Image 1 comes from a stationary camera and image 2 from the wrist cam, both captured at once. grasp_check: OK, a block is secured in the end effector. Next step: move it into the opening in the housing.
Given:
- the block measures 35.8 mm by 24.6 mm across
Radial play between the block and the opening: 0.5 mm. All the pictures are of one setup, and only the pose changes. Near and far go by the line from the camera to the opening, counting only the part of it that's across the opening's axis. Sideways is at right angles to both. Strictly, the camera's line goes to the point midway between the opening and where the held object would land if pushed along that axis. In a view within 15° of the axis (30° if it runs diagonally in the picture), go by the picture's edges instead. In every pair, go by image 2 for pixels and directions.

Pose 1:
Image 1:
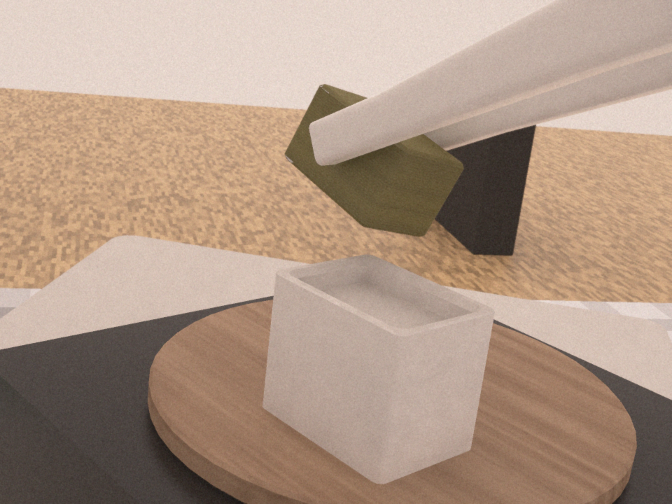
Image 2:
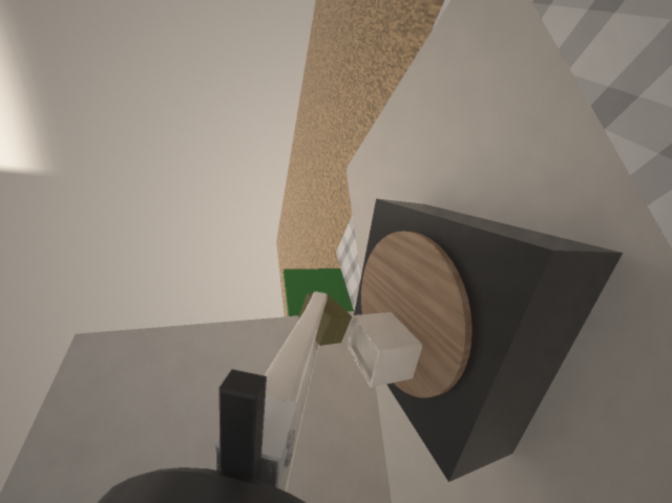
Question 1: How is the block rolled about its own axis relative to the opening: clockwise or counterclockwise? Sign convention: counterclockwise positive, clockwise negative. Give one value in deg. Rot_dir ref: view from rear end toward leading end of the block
0
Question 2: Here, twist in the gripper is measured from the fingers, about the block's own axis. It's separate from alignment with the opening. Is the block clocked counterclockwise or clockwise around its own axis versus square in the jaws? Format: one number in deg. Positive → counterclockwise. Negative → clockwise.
-2
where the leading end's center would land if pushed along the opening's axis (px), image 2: (350, 315)

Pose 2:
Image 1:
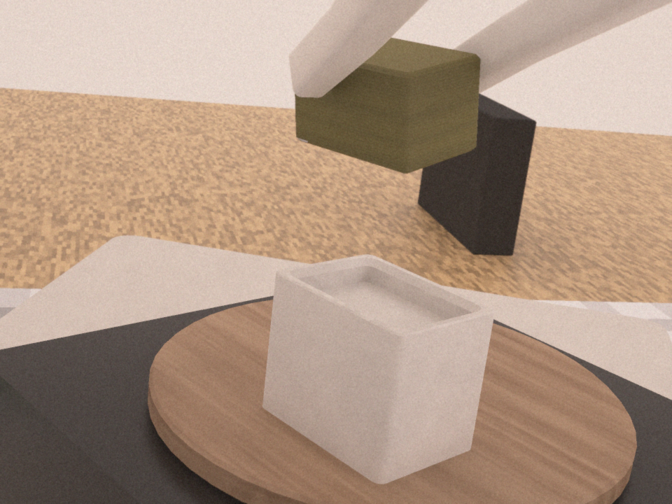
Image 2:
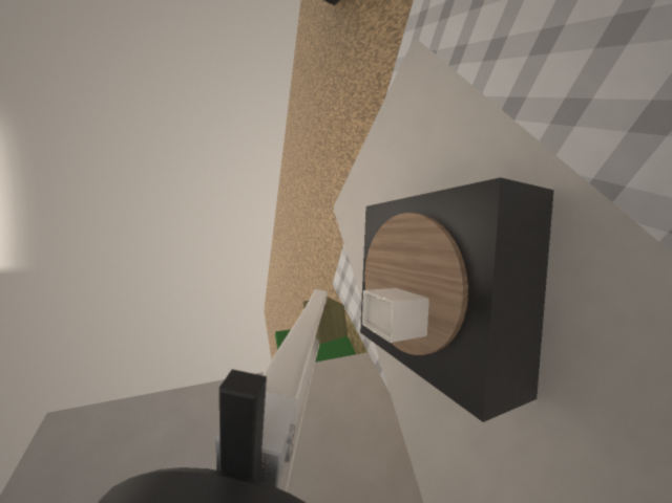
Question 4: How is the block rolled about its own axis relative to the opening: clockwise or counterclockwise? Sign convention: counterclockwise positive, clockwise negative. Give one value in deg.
3
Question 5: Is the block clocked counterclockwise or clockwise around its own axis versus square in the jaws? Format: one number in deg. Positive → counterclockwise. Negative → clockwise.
19
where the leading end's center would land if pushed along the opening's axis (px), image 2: (371, 310)

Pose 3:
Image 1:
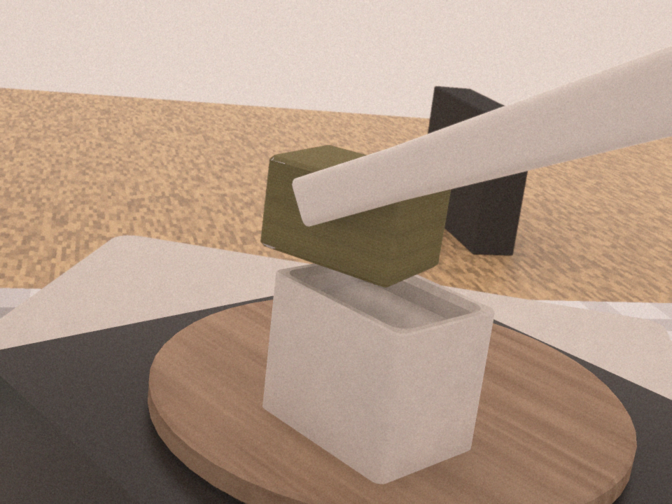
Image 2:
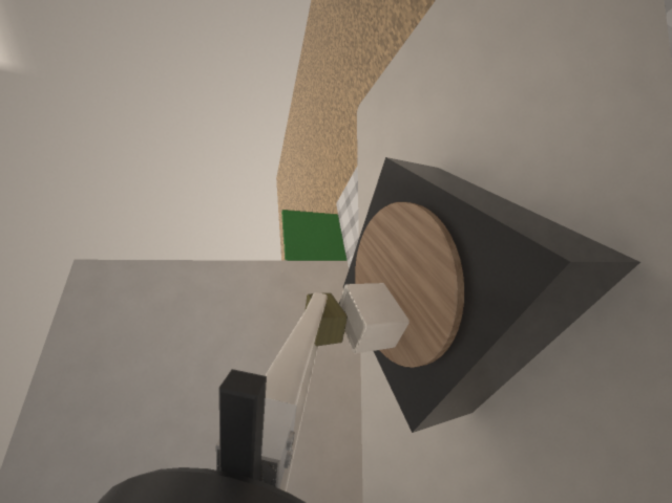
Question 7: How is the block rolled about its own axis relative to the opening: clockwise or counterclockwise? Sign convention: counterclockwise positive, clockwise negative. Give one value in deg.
15
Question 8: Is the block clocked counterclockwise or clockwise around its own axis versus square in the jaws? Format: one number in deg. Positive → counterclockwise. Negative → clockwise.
0
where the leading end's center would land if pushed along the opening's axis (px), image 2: (344, 315)

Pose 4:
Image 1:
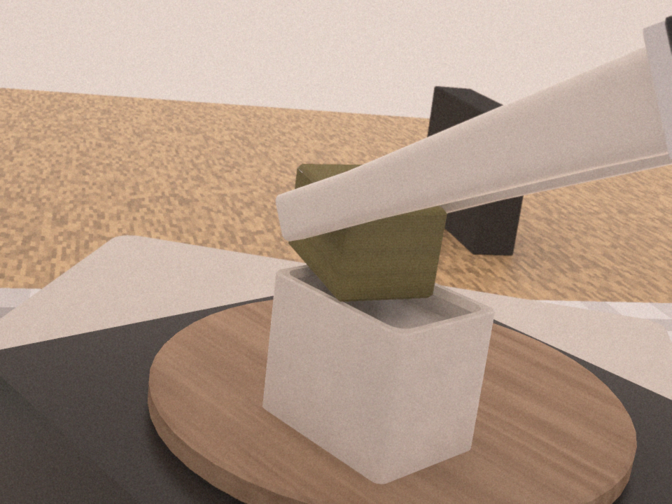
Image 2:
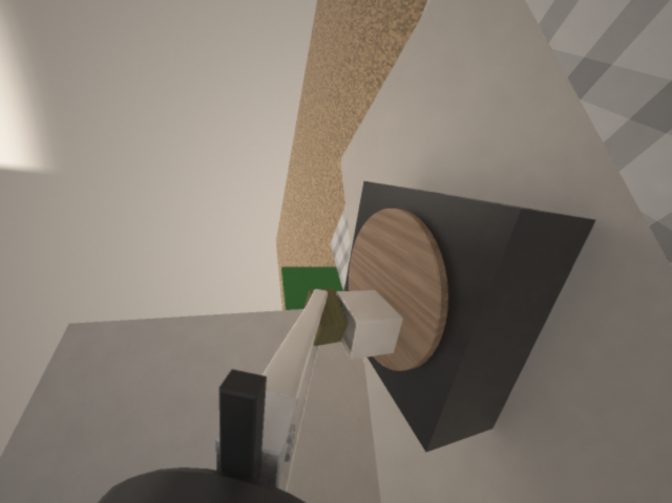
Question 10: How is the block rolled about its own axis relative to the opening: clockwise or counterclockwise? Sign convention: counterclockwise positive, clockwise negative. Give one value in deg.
-20
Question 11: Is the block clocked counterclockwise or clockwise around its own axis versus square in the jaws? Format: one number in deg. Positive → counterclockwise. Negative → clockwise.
-20
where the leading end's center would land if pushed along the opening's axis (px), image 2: (338, 314)

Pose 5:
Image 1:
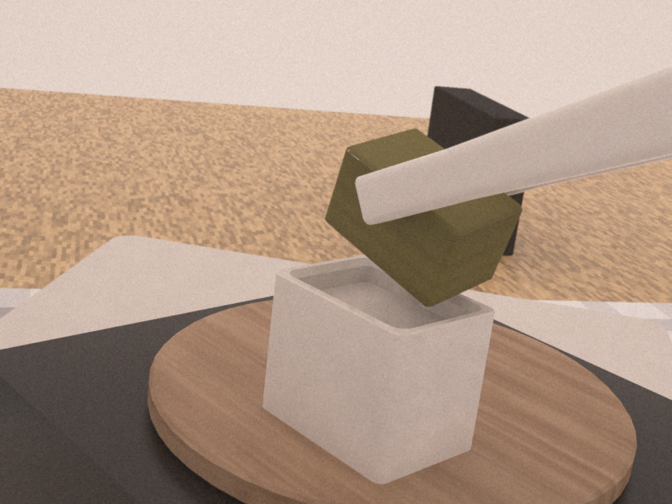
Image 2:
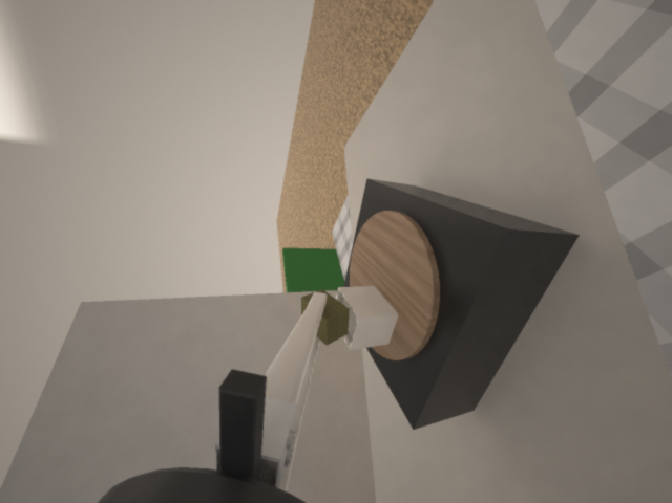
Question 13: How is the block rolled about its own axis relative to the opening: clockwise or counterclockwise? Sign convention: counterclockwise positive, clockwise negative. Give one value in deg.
5
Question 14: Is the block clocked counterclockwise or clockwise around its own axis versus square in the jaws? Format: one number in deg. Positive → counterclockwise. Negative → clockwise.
1
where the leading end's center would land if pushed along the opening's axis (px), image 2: (344, 309)

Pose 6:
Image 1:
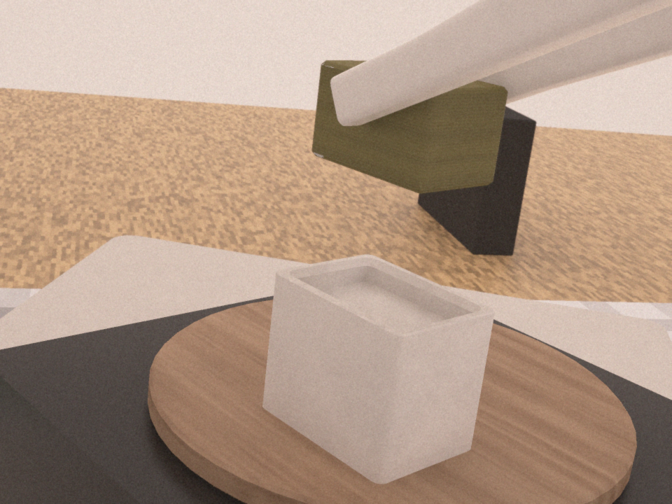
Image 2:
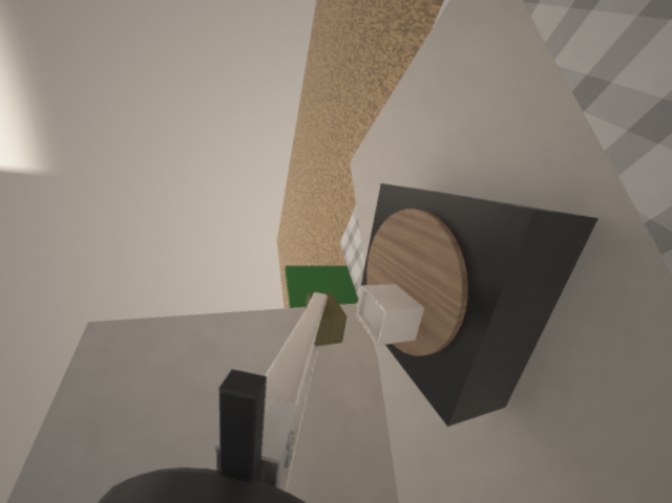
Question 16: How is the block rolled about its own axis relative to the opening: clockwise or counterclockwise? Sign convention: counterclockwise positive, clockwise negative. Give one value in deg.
0
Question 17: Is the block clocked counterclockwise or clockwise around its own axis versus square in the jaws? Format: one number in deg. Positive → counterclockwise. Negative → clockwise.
0
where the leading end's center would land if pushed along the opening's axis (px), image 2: (368, 313)
